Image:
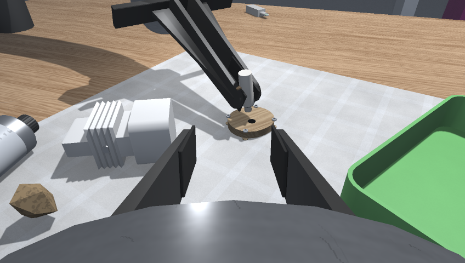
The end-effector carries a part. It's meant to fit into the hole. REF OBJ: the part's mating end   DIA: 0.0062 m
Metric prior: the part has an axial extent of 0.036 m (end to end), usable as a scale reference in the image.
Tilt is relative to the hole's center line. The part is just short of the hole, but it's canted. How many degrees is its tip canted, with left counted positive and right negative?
-5°
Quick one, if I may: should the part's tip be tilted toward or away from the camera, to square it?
Toward
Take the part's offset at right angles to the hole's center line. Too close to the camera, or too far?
Too far.
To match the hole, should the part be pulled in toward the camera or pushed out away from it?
Pulled in
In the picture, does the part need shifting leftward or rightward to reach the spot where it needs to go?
It needs shifting rightward.
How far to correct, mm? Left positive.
-3.4 mm
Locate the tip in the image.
[248, 110]
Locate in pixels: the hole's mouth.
[251, 121]
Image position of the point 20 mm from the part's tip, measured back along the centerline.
[246, 90]
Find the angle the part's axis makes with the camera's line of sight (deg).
54
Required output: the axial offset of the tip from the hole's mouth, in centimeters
0.87
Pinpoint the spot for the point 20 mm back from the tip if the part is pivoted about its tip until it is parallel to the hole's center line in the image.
[248, 89]
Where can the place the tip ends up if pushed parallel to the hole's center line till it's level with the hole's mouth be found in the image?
[247, 118]
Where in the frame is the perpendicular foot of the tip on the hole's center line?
[252, 112]
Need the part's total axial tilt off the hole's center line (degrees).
7
